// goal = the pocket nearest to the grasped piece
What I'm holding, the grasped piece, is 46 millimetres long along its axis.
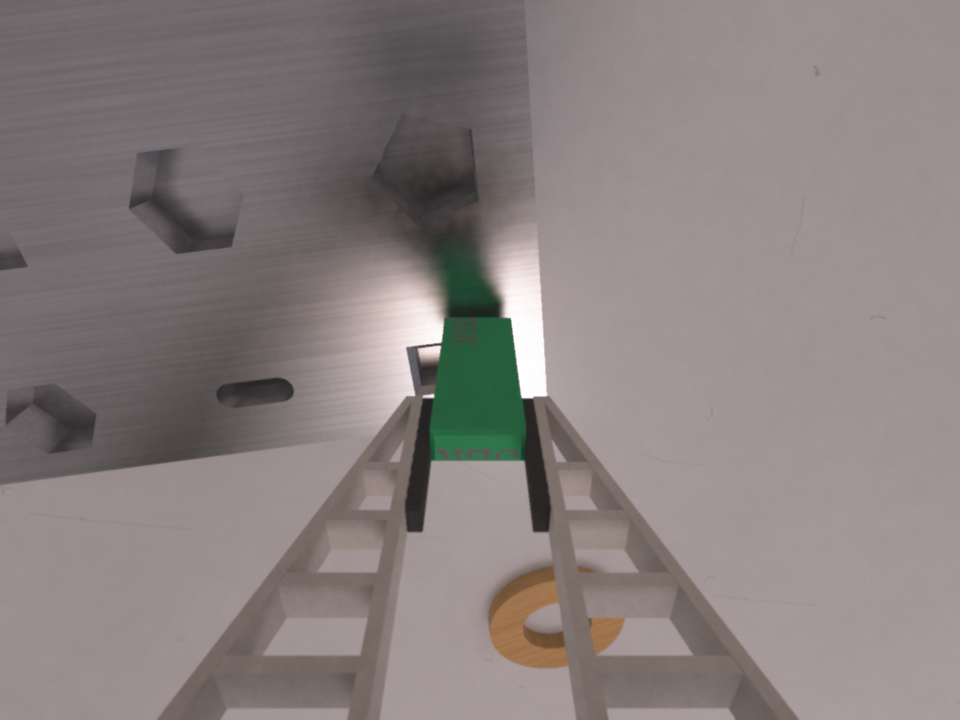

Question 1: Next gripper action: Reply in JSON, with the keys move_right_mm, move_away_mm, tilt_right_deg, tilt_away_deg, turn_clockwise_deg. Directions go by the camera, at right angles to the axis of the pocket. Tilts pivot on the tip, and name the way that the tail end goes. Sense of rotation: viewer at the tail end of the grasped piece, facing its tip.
{"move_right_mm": -6.4, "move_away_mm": 11.6, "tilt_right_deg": 4, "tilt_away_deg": 0, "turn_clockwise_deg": -6}
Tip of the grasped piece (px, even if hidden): [477, 328]
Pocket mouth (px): [457, 366]
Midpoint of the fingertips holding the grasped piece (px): [477, 407]
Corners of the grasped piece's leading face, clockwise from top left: [447, 318], [507, 318], [507, 338], [448, 338]
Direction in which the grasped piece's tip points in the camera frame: [0.00, -0.48, 0.88]
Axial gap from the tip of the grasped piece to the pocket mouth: 4 mm
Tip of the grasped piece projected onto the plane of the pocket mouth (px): [476, 322]
